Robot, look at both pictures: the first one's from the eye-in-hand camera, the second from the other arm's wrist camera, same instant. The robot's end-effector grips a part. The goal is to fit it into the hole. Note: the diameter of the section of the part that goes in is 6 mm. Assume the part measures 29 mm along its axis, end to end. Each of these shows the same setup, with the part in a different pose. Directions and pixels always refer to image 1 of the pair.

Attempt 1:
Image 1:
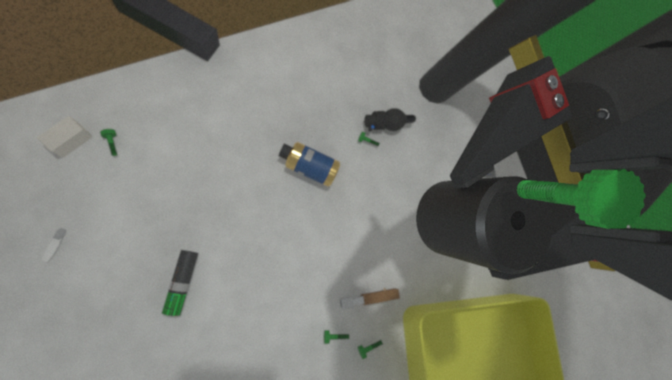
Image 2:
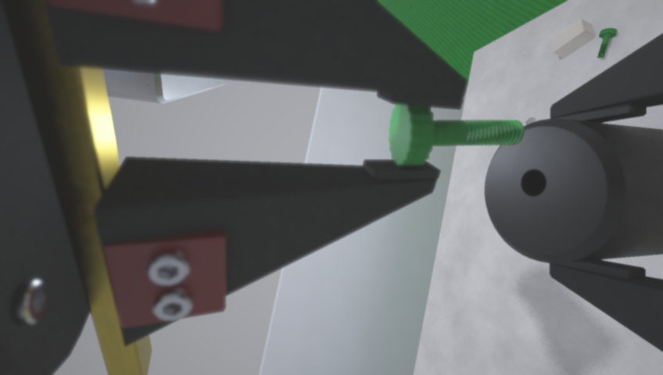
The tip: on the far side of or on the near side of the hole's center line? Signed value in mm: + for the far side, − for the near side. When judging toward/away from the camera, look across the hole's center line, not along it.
-5
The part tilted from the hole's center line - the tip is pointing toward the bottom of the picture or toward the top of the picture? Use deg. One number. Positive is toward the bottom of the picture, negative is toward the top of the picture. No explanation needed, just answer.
-6.5
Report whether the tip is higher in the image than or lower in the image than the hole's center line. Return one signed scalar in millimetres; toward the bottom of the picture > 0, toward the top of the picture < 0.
-11
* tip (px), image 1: (524, 189)
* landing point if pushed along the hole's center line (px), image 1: (507, 189)

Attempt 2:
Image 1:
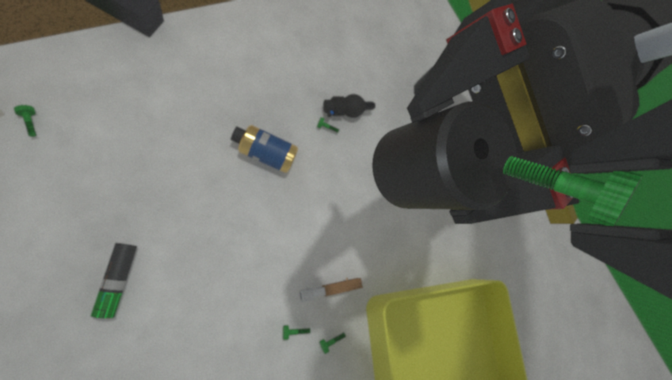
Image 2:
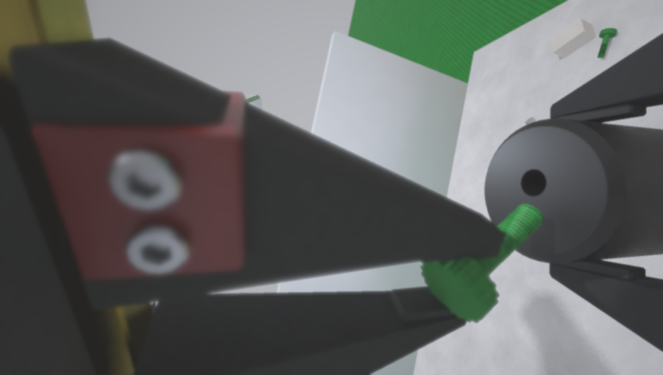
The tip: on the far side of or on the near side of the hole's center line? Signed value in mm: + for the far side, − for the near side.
+5
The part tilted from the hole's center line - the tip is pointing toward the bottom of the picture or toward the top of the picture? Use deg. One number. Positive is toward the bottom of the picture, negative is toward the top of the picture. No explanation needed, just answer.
-27.2
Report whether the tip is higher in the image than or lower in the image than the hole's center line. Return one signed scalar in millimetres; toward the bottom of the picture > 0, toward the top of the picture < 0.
+6
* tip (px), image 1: (507, 165)
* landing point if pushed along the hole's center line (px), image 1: (495, 166)

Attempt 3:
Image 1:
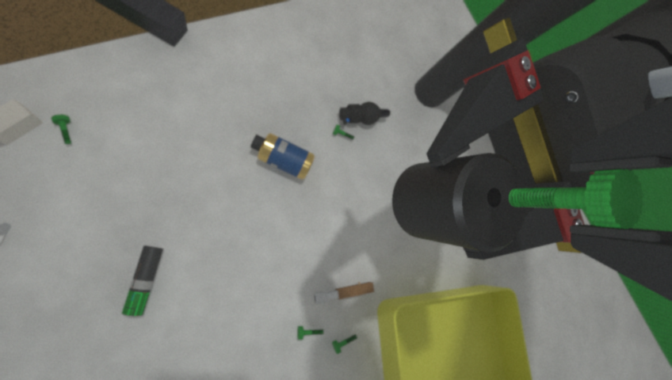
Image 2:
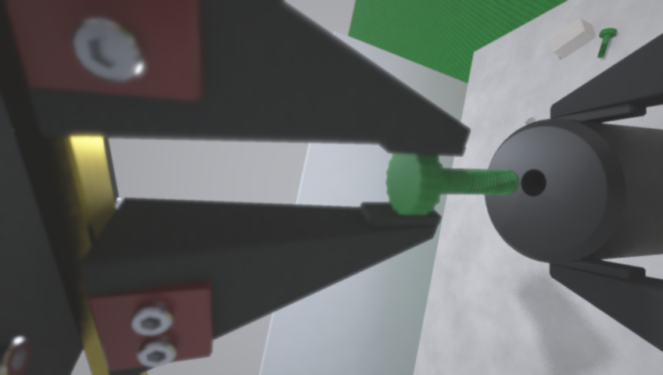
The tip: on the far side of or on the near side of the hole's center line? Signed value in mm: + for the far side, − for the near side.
0
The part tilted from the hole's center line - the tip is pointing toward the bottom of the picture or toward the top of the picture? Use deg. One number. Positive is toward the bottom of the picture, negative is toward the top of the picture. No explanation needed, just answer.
0.0
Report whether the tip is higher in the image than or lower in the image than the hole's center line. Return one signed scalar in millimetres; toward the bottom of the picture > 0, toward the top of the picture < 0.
0
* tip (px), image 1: (514, 197)
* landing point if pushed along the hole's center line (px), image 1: (494, 197)

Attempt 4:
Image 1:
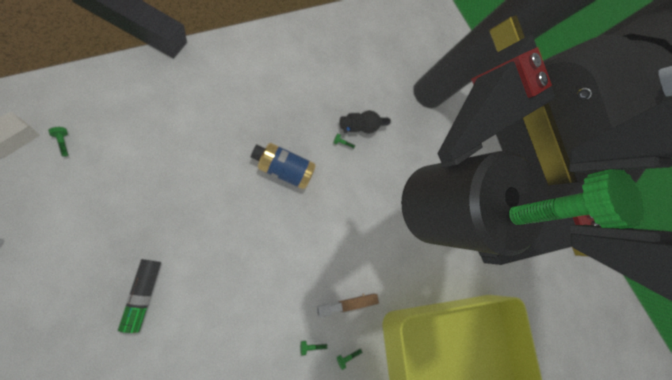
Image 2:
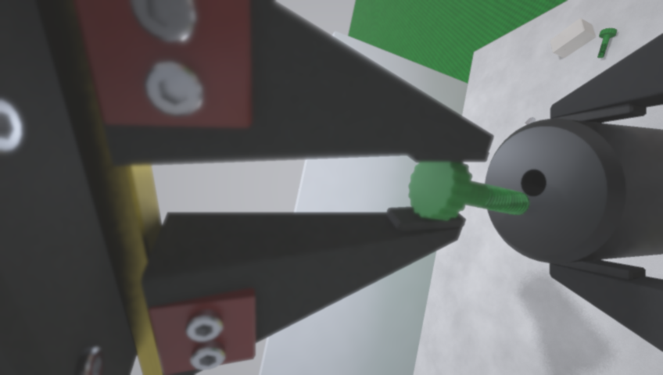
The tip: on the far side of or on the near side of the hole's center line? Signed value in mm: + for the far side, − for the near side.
0
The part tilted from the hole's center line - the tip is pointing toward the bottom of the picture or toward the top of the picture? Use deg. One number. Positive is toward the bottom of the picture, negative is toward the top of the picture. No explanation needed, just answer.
+10.3
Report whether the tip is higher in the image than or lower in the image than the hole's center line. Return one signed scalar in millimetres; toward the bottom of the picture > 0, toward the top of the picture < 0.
+6
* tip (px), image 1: (515, 216)
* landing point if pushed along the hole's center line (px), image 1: (512, 215)
